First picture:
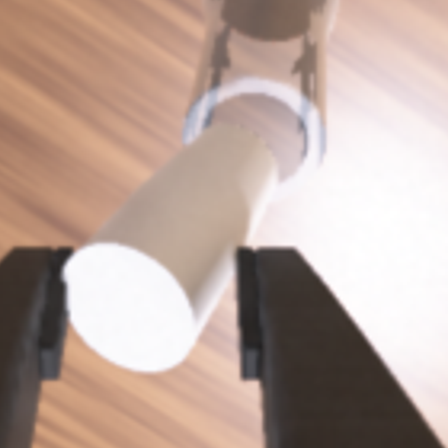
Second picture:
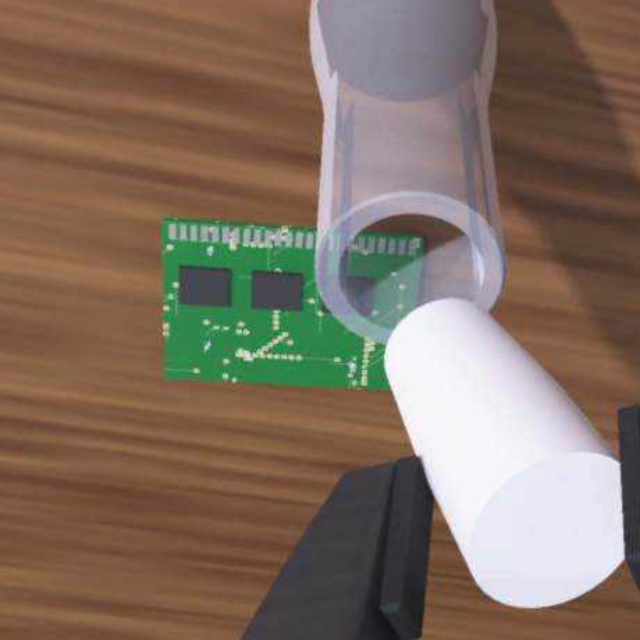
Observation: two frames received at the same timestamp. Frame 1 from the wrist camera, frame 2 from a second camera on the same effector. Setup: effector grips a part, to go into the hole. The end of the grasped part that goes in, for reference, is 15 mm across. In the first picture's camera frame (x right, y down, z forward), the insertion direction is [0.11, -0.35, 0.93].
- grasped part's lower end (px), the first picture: (233, 165)
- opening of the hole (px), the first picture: (254, 141)
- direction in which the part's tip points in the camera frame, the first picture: [0.40, -0.34, 0.85]
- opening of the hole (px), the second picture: (411, 274)
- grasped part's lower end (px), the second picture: (442, 352)
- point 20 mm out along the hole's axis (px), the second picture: (415, 394)
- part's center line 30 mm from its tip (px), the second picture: (552, 523)
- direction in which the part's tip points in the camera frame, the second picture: [-0.38, -0.47, 0.80]
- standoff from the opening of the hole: 11.3 mm
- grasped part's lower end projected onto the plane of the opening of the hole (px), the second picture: (438, 287)
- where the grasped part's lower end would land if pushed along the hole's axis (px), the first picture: (239, 123)
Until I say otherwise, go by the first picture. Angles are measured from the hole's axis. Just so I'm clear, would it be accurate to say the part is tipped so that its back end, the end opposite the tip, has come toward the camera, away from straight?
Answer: No
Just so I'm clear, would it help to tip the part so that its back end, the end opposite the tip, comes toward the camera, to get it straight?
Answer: Yes
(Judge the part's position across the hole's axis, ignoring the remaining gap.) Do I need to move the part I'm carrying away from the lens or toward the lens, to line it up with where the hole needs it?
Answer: I need to move it away from the lens.
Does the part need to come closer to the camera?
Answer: No.
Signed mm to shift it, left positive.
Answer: -2.4 mm
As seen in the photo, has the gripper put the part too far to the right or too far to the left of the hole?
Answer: It has put it too far to the left.
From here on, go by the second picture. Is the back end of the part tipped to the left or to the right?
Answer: right
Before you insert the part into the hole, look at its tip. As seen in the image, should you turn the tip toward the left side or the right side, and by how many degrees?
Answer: The right side, 16.2 degrees
